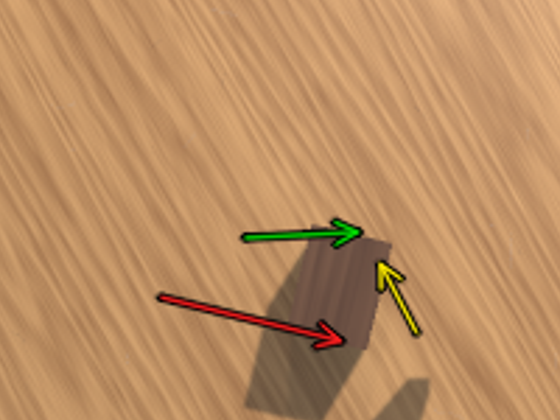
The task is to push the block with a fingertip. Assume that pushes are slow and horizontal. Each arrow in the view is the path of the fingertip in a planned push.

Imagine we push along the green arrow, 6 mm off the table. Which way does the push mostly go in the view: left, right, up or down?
right

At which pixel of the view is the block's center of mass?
[339, 288]

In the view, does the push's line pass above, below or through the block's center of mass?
Above it

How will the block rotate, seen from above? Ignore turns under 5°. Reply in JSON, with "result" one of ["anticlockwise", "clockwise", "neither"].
{"result": "clockwise"}
